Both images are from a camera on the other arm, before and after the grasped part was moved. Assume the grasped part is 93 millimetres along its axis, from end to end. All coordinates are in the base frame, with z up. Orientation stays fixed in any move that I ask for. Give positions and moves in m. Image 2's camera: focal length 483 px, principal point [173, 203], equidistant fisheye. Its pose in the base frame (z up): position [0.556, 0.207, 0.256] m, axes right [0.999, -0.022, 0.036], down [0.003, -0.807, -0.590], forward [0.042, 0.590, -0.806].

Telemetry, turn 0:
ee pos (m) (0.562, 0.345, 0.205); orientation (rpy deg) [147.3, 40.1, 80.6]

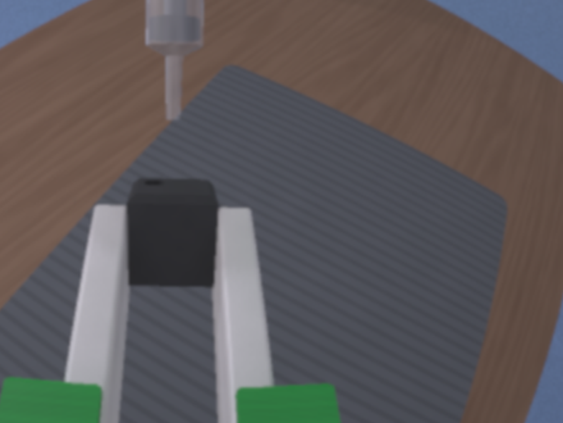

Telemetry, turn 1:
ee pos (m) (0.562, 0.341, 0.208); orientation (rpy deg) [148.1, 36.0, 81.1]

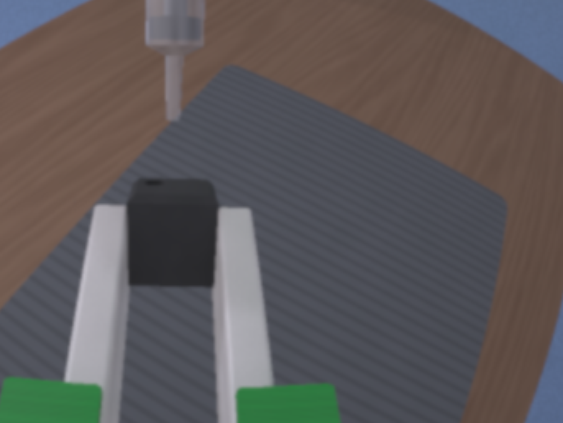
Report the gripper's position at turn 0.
(0.562, 0.345, 0.205)
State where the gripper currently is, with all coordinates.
(0.562, 0.341, 0.208)
